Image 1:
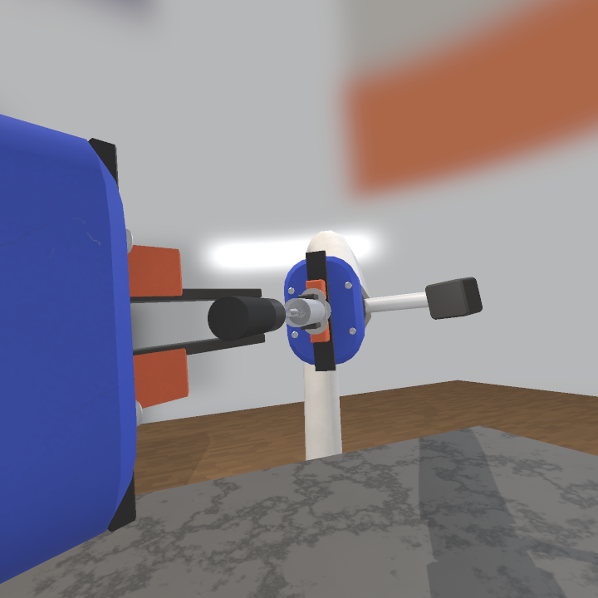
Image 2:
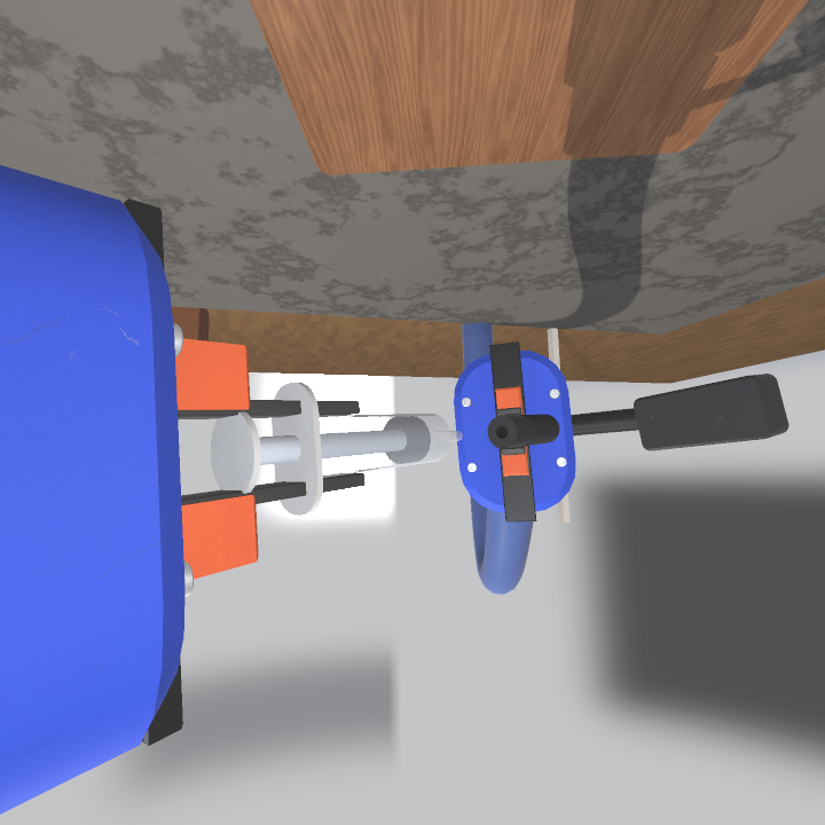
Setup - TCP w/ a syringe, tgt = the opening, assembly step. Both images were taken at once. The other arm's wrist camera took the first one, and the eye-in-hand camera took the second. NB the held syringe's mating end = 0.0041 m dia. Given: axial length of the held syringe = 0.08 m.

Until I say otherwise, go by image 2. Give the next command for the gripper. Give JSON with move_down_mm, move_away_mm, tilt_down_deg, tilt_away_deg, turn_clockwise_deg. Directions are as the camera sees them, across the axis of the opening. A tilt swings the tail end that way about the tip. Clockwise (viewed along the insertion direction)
{"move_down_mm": 0.0, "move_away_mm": 0.0, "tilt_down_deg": 0, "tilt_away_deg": 0, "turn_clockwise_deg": 0}
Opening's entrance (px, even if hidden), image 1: (270, 314)
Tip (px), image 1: (288, 313)
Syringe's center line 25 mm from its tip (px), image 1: (300, 312)
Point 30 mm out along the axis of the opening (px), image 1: (289, 313)
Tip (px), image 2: (458, 435)
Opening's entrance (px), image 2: (501, 432)
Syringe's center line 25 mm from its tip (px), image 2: (409, 439)
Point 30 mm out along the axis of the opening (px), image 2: (455, 435)
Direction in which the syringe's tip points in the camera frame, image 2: [0.67, 0.00, 0.74]
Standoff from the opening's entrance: 2.82 cm
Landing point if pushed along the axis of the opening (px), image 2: (501, 432)
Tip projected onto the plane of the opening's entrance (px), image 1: (270, 314)
